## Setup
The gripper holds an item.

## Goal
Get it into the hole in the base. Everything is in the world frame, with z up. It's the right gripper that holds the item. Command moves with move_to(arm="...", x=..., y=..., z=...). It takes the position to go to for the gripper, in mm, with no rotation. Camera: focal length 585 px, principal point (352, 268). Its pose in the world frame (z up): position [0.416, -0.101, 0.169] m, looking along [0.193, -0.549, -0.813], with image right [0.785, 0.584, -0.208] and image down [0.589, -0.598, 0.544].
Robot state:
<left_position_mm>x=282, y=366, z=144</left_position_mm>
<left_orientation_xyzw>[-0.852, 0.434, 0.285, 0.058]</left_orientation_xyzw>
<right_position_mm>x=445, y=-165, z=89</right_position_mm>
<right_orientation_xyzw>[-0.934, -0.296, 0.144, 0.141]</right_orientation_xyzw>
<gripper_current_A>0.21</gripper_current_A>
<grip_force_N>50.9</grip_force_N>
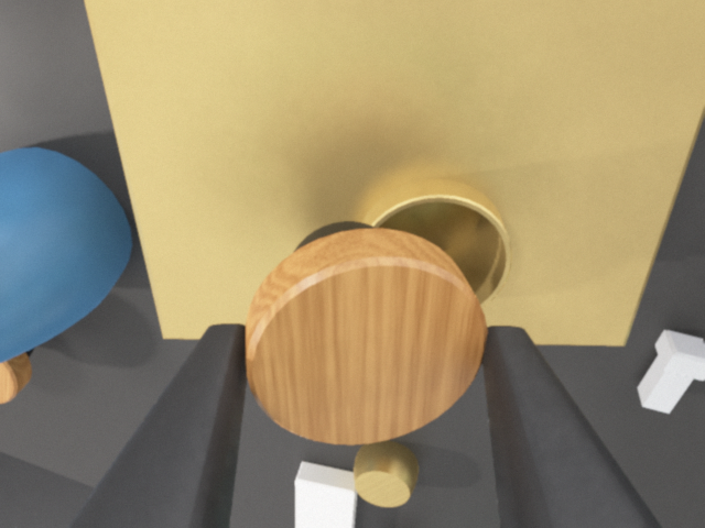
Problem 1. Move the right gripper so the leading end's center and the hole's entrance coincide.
move_to(arm="right", x=460, y=-155, z=82)
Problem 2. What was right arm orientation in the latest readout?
[-0.934, -0.296, 0.144, 0.141]
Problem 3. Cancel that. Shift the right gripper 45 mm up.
move_to(arm="right", x=445, y=-165, z=134)
